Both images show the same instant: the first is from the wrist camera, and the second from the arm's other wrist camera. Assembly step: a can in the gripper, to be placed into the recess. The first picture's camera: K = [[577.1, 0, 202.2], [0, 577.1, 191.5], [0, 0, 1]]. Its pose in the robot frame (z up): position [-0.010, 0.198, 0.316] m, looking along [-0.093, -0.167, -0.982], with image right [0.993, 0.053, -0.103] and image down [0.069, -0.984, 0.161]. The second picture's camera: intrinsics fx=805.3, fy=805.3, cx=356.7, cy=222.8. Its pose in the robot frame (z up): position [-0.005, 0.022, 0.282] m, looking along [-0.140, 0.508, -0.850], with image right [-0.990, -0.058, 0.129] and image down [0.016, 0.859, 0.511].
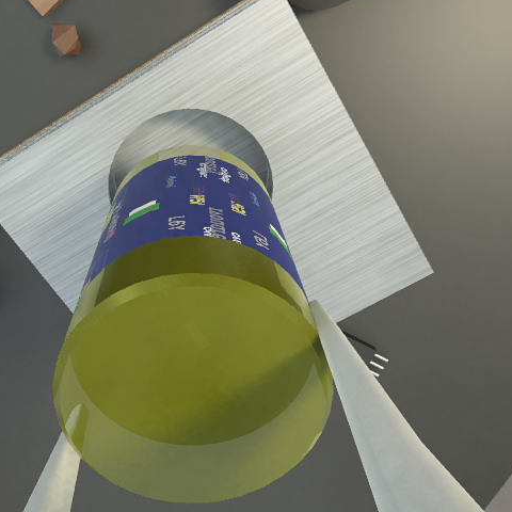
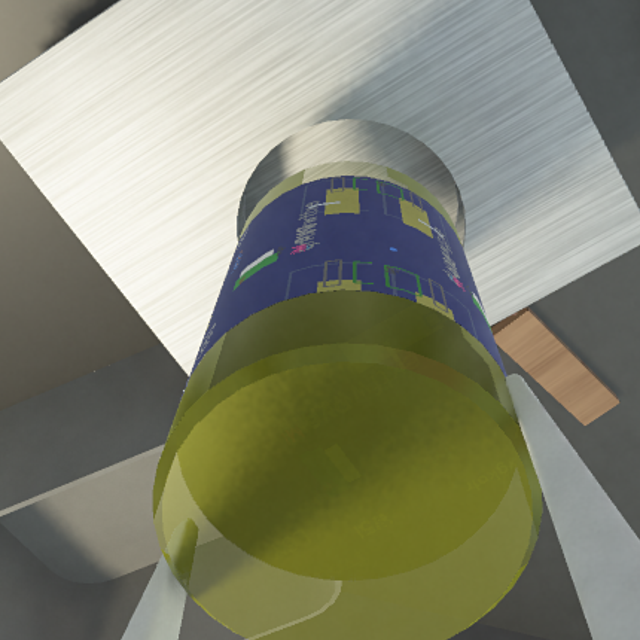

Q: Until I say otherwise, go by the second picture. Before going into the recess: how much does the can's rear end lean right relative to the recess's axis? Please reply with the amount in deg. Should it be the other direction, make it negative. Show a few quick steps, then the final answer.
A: Leading end at [349, 267]
50 mm back along its center line: [348, 356]
If it were straight, that would be at [350, 356]
The difference has a component of 1.7 px left
At about 4.47 px/mm, that's 1.7 / 4.47 = 0.4 mm
Its rear end leans asin(0.4 / 50) = 0° that way
Final answer: 0
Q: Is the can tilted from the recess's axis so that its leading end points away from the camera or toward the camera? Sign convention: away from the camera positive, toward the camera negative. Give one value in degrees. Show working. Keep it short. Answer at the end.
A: If it were straight, the can would be seen about 23° from end-on
It's seen about 23° from end-on
Its rear end leans 23 - 23 = 0°
Final answer: 0
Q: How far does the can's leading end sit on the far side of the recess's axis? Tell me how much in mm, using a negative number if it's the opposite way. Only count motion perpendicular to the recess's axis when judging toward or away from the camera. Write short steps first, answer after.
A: The second picture: leading end at [349, 267], recess at [351, 231]
The first picture: leading end at [192, 221], recess at [190, 190]
Let g be the gap along the axis, d the offset away from the second picture's camera, and s the offset to the right in the second picture
s ≈ -0.7 mm
In the second picture it looks 10.1 mm out along the axis: 0.35 g + 0.93 d = 10.1
In the first picture it looks 12.4 mm out along the axis: 0.34 g - 0.94 d + 0.03 s = 12.4
Solving: g = 32.6 mm, d = -1.4 mm
Final answer: -1.4
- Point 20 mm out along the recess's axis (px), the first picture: [190, 206]
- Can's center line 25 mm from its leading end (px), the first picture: [192, 249]
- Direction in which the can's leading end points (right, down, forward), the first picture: [-0.02, -0.34, 0.94]
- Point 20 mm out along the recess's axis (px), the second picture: [351, 255]
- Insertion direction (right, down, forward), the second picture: [-0.01, -0.34, 0.94]
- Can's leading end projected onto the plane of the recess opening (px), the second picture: [349, 227]
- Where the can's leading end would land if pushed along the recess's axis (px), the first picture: [192, 193]
